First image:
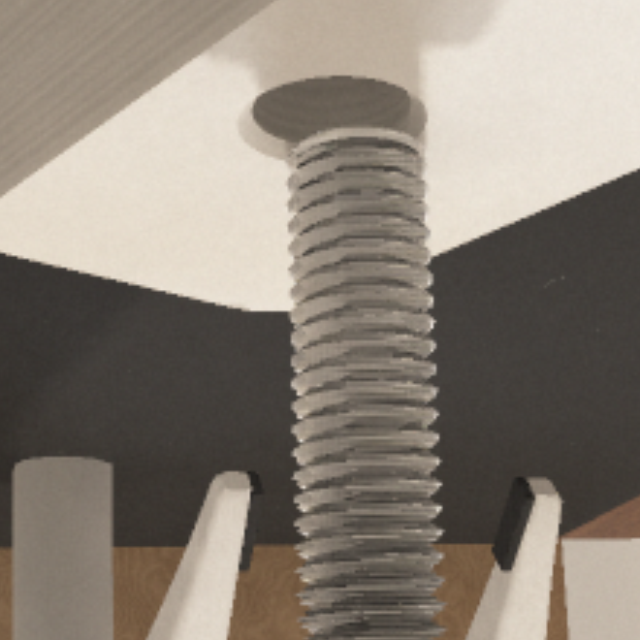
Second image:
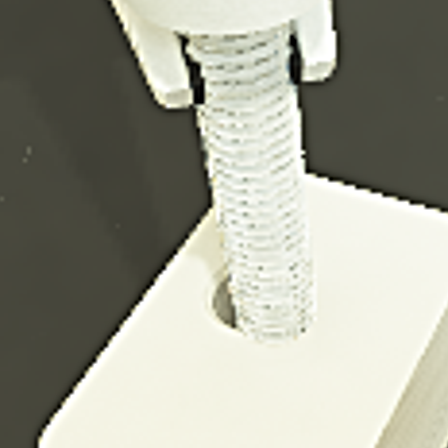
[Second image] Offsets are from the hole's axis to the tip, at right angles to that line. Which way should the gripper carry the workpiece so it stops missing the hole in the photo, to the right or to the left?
It should carry it to the left.
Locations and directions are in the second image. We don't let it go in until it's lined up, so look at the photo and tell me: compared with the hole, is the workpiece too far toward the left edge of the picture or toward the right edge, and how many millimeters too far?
Toward the right edge, 4.7 mm
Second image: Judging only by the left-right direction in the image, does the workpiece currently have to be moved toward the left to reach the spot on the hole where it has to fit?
Yes
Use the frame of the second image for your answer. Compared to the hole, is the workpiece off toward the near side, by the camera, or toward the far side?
Toward the near side, 8.4 mm.
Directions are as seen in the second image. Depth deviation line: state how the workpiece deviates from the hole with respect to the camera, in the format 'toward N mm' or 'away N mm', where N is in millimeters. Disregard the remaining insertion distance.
toward 8.4 mm
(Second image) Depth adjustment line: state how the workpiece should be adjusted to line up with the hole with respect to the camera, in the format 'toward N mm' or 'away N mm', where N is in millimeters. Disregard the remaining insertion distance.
away 8.4 mm
